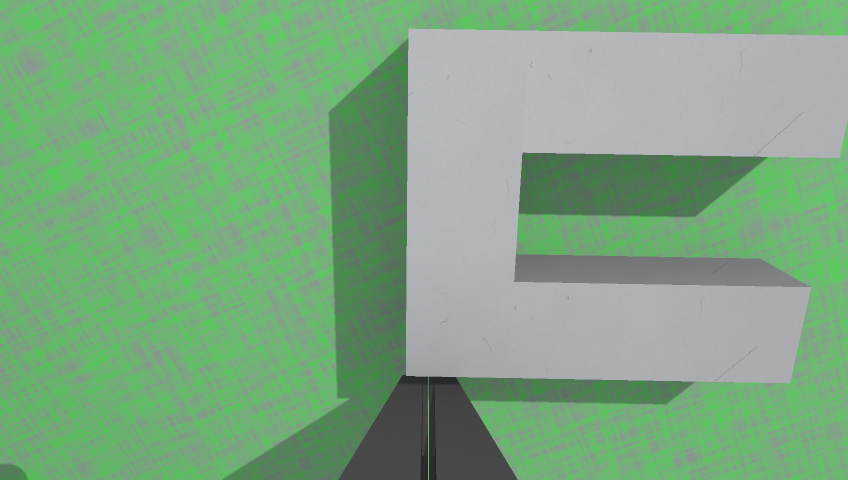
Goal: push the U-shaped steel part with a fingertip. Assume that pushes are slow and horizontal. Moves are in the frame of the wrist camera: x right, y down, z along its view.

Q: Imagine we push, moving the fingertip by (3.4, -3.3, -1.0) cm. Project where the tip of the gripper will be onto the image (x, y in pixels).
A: (573, 262)

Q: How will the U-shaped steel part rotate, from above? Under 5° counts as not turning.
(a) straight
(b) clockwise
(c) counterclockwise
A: a
